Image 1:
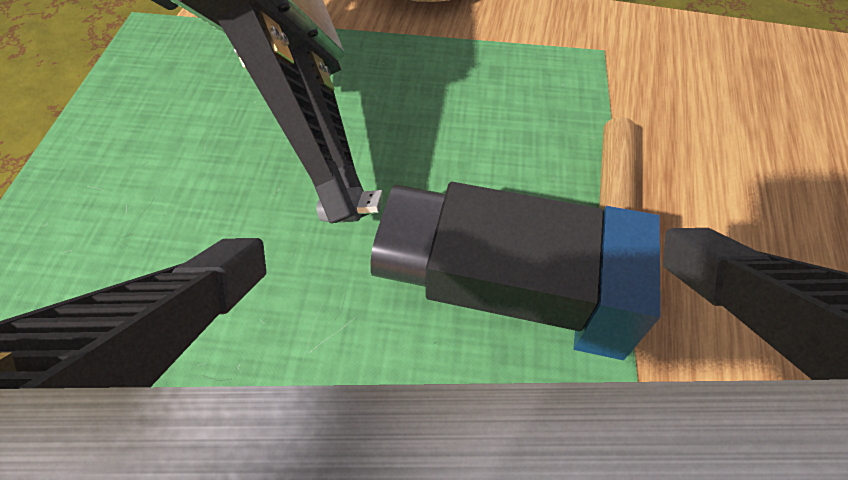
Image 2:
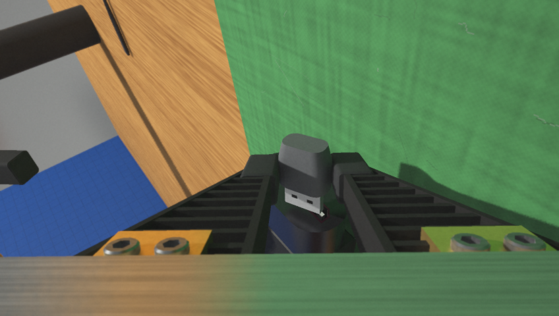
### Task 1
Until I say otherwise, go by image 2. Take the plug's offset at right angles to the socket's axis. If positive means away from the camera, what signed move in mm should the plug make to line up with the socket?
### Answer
+3.2 mm
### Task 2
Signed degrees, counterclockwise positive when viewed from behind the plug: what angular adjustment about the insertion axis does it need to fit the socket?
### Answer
-21.0
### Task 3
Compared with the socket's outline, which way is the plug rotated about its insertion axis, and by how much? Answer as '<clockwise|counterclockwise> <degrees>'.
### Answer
counterclockwise 21.0
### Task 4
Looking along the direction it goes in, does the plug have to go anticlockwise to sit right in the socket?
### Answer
No
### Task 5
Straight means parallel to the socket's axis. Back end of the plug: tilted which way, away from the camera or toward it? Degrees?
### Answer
Away from the camera, 14.2°
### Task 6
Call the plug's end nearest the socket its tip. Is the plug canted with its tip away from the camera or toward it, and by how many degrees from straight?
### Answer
Tip toward the camera, 14.2°
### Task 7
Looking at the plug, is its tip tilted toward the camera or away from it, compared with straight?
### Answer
toward
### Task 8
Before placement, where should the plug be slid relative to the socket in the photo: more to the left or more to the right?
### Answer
It should be slid more to the right.
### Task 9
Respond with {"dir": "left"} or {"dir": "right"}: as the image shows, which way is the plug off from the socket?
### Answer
{"dir": "left"}
